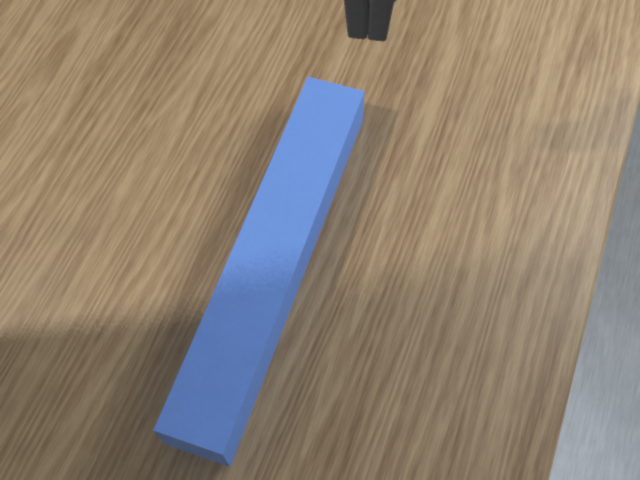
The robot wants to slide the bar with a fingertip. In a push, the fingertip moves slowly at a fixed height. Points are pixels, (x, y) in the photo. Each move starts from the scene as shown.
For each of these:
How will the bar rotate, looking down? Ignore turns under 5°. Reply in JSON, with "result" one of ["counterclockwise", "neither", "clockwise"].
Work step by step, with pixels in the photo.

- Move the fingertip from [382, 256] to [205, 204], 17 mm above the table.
Center of mass: [272, 254]
Looking along the push, its line passes 17 mm right of the center of mass.
Pushing on the right turns it counterclockwise.
Answer: {"result": "counterclockwise"}

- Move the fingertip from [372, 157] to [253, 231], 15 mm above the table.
Center of mass: [272, 254]
Looking along the push, its line passes 18 mm right of the center of mass.
Pushing on the right turns it counterclockwise.
Answer: {"result": "counterclockwise"}

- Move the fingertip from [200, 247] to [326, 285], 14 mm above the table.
Center of mass: [272, 254]
Looking along the push, its line passes 8 mm right of the center of mass.
Pushing on the right turns it counterclockwise.
Answer: {"result": "counterclockwise"}
